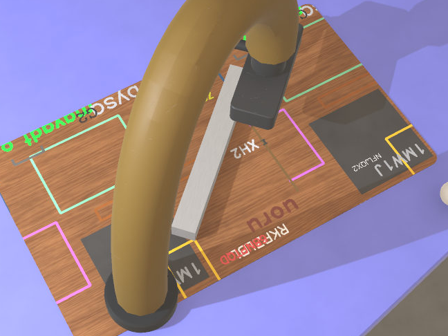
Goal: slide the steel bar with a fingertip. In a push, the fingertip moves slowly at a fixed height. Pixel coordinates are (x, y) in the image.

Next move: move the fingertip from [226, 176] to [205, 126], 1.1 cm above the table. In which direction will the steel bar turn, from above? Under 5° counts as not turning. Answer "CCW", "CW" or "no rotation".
no rotation

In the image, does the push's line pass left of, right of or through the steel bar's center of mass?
Through it

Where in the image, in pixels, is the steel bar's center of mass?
[213, 148]
